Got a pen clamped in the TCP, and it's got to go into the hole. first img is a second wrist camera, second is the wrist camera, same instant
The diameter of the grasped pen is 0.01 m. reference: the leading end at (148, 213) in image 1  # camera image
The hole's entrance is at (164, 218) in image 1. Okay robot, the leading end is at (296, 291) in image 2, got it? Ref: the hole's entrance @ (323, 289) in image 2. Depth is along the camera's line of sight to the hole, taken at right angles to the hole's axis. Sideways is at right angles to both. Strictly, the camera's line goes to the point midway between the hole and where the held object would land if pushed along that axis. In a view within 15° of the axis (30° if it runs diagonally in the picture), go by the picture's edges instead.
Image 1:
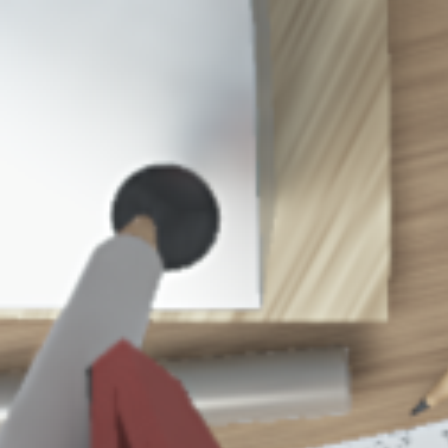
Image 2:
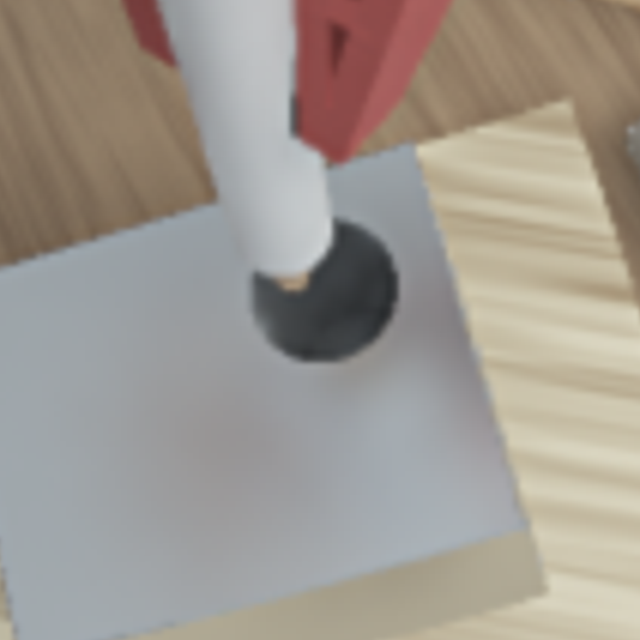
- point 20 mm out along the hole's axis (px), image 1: (144, 256)
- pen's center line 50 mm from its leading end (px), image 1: (75, 386)
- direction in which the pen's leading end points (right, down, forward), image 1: [0.25, -0.39, 0.89]
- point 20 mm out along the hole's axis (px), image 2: (291, 235)
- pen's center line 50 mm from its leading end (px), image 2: (254, 109)
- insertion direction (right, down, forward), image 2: [0.23, 0.33, 0.91]
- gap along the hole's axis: 0.0062 m
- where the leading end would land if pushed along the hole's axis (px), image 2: (306, 307)
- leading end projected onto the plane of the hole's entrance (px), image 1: (154, 203)
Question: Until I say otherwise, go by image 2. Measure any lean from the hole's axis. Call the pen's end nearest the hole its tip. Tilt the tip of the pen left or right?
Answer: Right
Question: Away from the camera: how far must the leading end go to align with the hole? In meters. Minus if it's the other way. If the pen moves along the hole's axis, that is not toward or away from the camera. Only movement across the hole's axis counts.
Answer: 0.0007
